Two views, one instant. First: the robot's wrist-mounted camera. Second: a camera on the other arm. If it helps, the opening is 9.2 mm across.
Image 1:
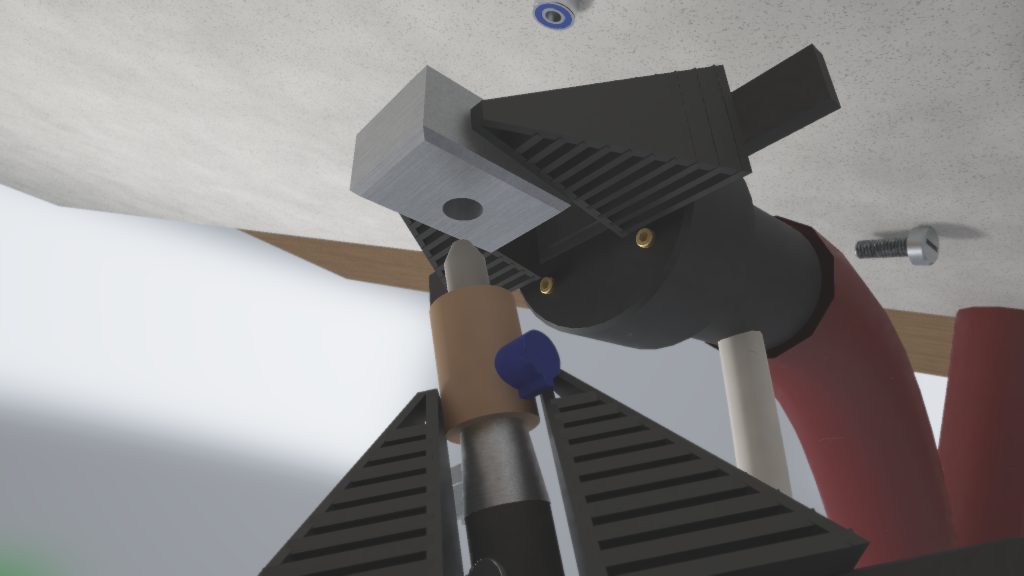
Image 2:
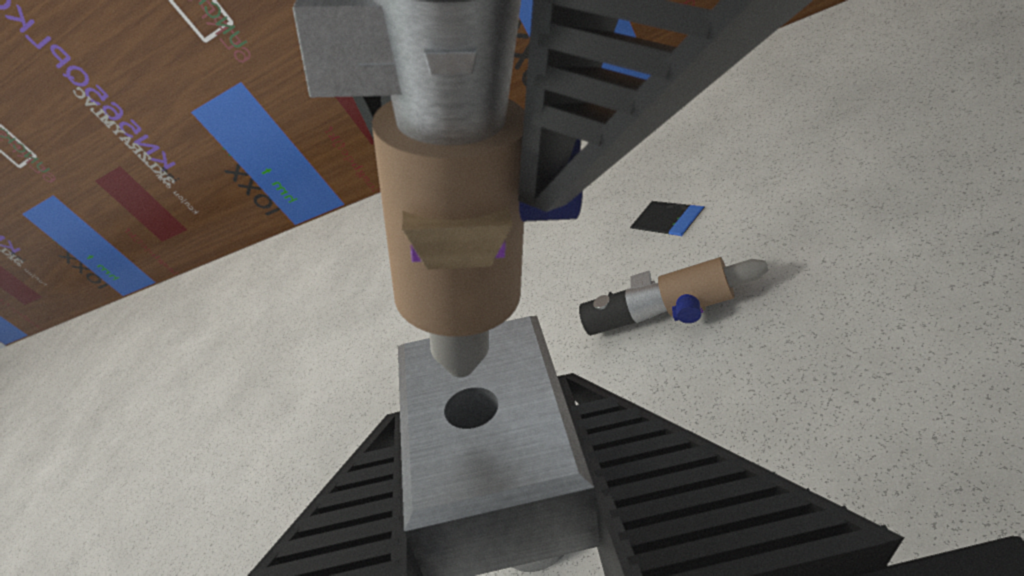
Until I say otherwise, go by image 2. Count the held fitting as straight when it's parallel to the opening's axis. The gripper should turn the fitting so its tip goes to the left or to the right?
So the tip goes to the right.
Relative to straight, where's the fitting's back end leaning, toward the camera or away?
It's leaning toward the camera.
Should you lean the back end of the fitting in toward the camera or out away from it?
away
